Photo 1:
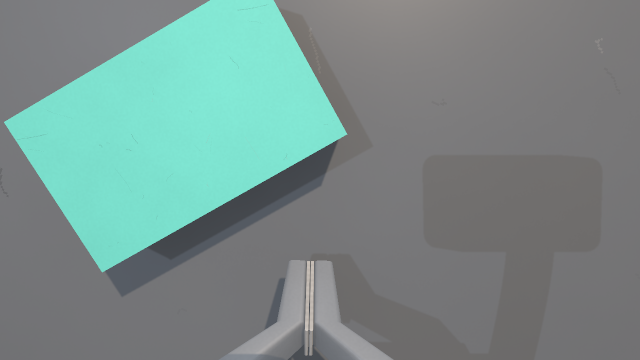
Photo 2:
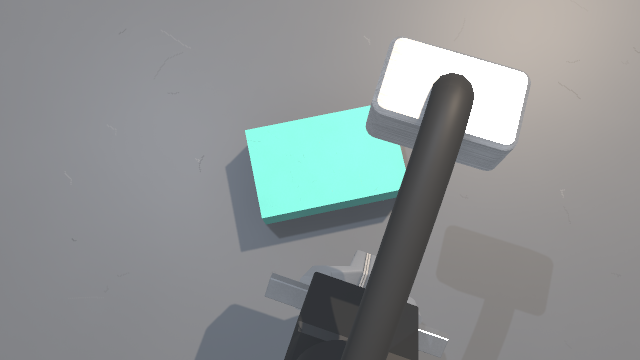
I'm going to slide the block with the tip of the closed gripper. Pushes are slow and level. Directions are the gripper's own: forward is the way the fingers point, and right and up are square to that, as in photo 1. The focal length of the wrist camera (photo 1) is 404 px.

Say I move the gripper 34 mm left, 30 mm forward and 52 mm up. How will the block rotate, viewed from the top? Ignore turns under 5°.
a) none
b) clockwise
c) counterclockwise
c

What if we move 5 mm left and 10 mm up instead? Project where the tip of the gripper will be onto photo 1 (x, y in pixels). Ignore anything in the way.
(294, 252)

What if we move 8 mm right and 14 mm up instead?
(338, 244)

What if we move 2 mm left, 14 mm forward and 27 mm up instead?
(305, 183)
